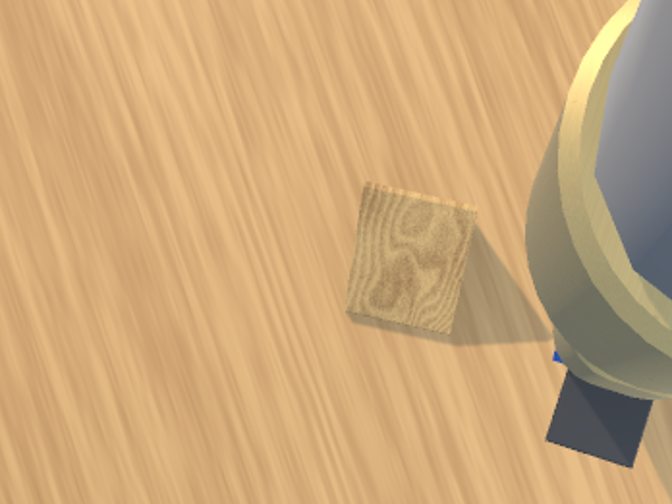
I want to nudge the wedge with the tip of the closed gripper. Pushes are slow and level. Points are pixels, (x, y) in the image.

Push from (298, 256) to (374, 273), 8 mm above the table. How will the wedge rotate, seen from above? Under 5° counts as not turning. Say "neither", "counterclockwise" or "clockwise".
counterclockwise
